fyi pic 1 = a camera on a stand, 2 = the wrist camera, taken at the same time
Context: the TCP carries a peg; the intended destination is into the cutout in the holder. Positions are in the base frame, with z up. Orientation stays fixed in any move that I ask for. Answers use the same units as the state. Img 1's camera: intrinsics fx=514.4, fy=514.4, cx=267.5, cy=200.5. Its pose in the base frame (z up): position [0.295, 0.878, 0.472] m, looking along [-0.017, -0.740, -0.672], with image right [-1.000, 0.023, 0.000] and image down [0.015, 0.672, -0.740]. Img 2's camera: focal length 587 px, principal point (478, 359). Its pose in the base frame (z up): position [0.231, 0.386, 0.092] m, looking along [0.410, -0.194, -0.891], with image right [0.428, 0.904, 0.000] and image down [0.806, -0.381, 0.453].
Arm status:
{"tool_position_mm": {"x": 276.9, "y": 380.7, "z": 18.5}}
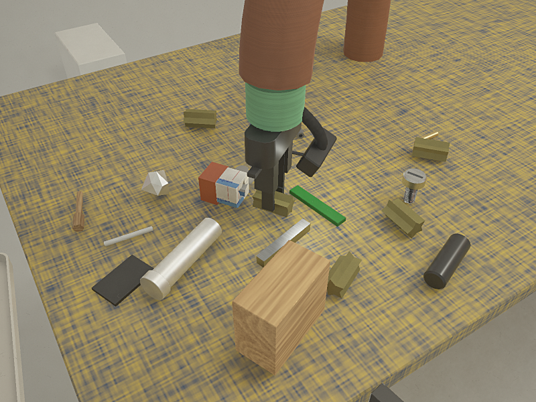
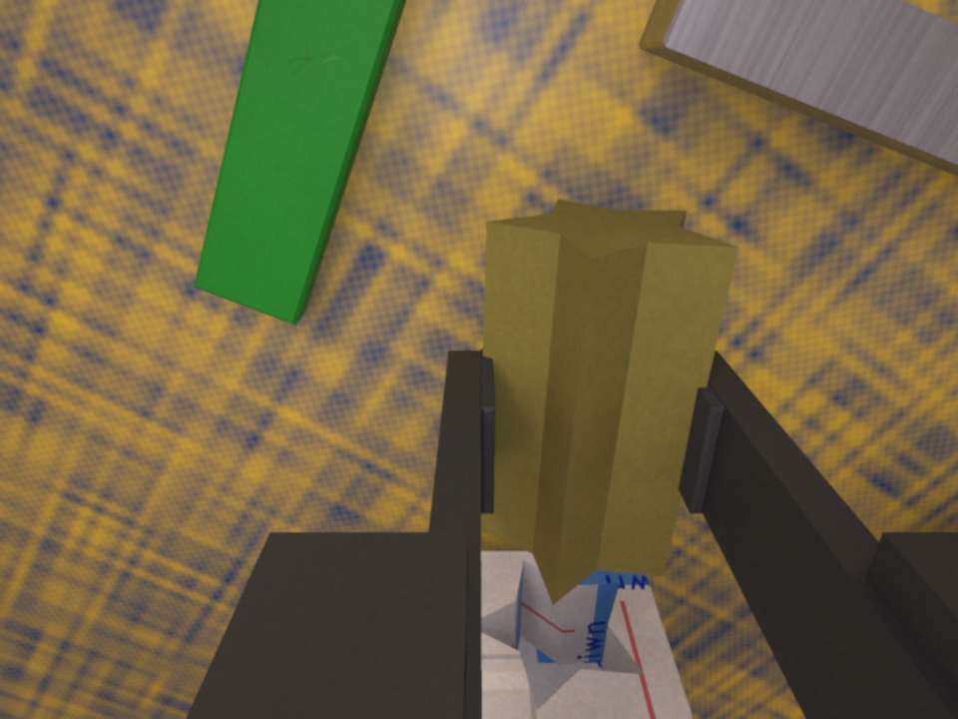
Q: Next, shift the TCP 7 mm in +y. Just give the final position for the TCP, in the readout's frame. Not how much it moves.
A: {"x": 276.9, "y": 387.7, "z": 18.5}
